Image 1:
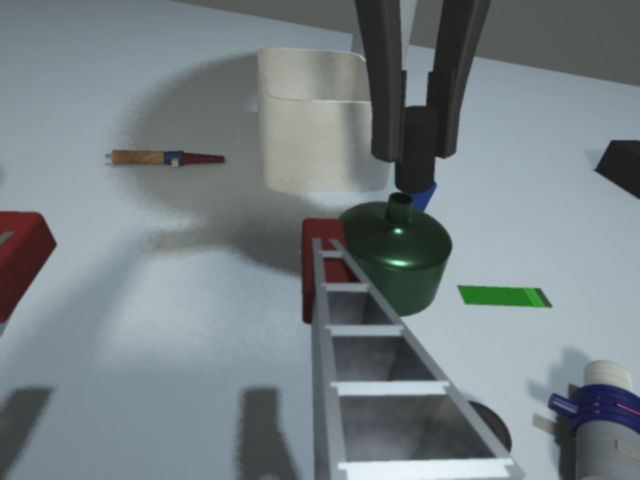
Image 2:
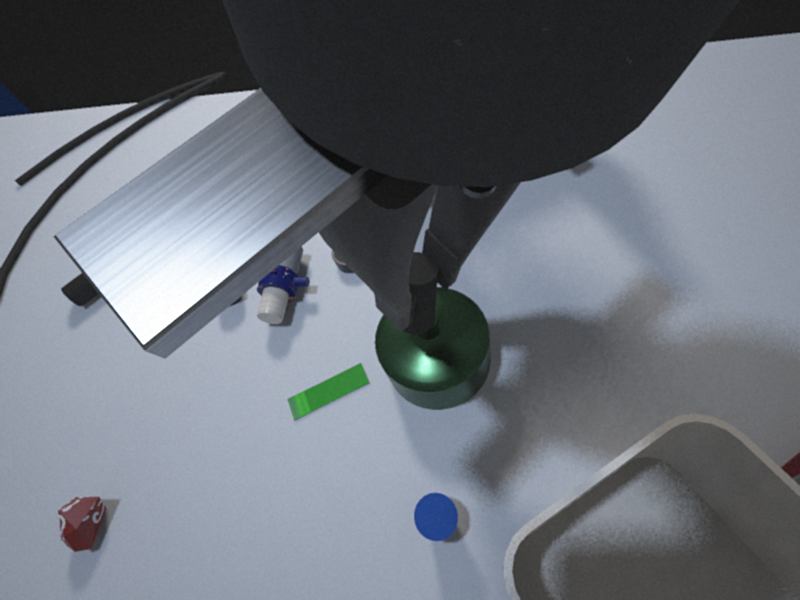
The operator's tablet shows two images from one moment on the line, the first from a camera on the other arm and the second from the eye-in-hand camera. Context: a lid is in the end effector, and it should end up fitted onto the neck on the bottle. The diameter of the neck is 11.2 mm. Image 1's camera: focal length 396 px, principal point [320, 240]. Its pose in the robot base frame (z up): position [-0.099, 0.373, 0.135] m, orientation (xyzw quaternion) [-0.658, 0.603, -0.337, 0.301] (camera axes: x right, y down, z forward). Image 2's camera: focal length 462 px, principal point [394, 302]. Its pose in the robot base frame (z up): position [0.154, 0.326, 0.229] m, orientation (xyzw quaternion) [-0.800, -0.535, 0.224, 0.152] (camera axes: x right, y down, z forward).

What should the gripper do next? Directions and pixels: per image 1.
Tilt the lid's top 11° right and 8° to the far side, pivoting on its lower end. Shift the lid 4 mm left and 3 mm to the near side. Then guide it straight on.
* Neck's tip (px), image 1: [401, 198]
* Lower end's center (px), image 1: [414, 183]
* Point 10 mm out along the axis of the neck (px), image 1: [406, 178]
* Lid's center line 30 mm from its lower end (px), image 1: [415, 119]
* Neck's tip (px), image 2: [425, 318]
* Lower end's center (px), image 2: [415, 318]
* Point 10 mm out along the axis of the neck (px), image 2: [422, 307]
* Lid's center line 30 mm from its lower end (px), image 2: [415, 271]
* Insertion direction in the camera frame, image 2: [0.20, 0.48, 0.85]
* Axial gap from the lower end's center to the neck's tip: 7 mm
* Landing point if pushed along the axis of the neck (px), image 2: [417, 325]
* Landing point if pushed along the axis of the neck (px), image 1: [410, 196]

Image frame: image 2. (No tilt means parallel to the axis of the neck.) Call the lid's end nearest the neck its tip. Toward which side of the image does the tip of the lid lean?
Left

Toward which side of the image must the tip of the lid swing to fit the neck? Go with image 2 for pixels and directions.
Right
